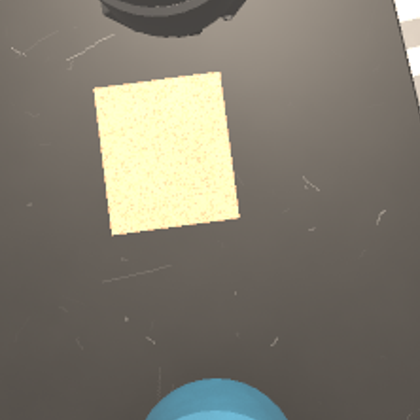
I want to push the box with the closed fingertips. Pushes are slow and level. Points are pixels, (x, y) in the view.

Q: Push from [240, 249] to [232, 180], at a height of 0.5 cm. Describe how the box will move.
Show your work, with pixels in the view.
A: In the view, it goes mostly up.
The center of mass is at [173, 150]. Projected to the push's height, it's at [177, 148].
The push's line passes right of the center of mass.
Pushing up, right of the center of mass, turns it counterclockwise.
Answer: It slides, and turns counterclockwise by about 10° (seen from above).
